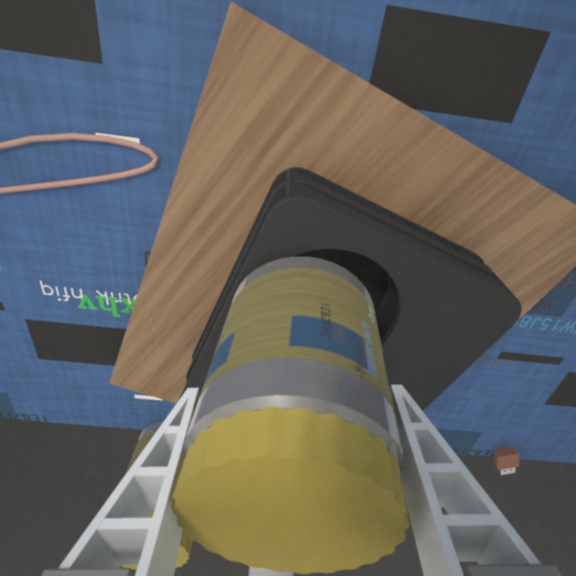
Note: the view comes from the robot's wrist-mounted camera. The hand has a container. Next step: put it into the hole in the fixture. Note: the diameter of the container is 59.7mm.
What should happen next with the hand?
Tilt the container's tail end 4° right, pivoting on its leading end. Move the container 10 mm right and 2 mm farther from the camera. Then push it straight in.
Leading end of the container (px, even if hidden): [302, 315]
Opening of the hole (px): [325, 314]
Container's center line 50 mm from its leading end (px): [295, 413]
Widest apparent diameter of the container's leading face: 131 px
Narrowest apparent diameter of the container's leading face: 104 px
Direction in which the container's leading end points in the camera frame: [0.07, -0.55, 0.83]
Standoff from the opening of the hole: 2 mm
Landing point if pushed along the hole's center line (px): [302, 312]
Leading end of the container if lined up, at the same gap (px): [325, 317]
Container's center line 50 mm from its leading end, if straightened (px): [307, 414]
